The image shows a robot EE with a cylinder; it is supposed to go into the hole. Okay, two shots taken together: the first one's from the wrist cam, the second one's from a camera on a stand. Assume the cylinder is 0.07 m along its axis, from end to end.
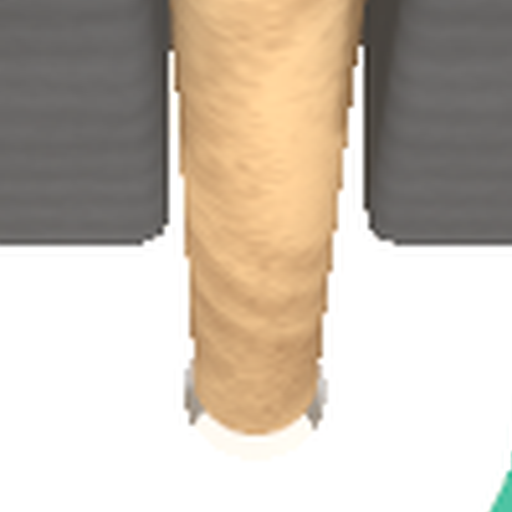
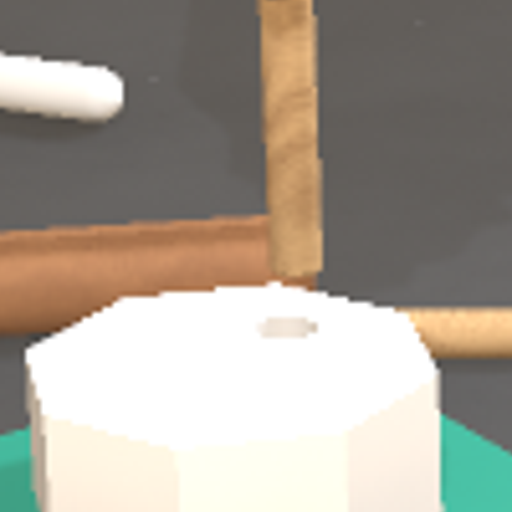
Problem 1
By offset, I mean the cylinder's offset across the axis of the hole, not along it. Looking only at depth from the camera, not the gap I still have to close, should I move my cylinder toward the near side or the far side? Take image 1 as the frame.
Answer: Toward the far side.

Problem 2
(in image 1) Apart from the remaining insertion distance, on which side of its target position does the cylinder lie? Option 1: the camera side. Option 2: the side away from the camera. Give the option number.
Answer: 1

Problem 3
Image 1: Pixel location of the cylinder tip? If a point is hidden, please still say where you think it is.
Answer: (255, 377)

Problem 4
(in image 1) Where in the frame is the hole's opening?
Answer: (255, 390)

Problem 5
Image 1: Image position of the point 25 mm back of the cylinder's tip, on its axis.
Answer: (259, 242)

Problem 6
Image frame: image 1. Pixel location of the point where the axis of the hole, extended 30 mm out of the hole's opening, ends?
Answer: (259, 238)

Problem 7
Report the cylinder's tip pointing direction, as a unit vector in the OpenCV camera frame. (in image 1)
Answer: [0.00, 0.31, 0.95]

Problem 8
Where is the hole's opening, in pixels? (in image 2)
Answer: (286, 327)

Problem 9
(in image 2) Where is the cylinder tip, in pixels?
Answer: (296, 269)

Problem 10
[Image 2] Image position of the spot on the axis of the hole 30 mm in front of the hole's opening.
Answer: (279, 154)

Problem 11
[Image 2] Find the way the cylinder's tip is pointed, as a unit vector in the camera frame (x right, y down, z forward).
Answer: [0.03, 0.95, 0.30]

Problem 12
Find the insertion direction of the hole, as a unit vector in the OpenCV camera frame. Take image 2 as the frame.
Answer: [0.03, 0.95, 0.30]

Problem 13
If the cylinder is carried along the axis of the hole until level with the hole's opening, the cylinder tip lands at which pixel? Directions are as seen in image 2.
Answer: (298, 325)

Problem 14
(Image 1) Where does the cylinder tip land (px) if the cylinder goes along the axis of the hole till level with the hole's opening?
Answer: (254, 418)

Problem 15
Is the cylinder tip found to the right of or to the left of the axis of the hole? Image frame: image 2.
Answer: right

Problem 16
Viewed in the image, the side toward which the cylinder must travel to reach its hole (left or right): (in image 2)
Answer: Left
